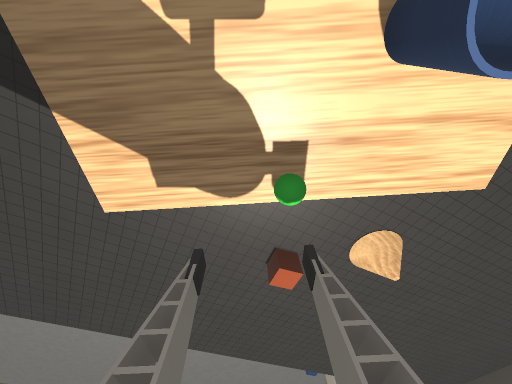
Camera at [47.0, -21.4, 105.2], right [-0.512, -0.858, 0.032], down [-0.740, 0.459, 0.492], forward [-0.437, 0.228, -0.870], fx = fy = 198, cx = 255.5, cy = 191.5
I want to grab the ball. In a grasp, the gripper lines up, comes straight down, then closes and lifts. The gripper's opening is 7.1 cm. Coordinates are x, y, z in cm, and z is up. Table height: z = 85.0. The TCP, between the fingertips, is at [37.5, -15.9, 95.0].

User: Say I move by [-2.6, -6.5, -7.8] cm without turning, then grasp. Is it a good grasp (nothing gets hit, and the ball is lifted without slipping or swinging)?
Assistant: No.

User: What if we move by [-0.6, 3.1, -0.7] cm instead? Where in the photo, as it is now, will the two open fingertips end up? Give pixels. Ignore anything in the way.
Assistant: [180, 269] and [268, 266]

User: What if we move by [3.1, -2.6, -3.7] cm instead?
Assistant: [215, 184] and [305, 181]

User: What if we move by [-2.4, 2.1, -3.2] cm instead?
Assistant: [208, 255] and [284, 252]

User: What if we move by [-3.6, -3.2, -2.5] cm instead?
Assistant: [265, 245] and [346, 242]
